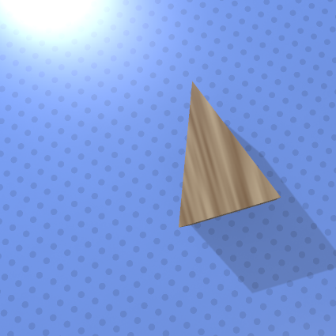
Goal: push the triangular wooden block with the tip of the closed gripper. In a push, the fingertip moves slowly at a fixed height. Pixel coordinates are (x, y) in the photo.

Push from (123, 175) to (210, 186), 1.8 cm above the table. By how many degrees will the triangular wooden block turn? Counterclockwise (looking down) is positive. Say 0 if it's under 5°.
36
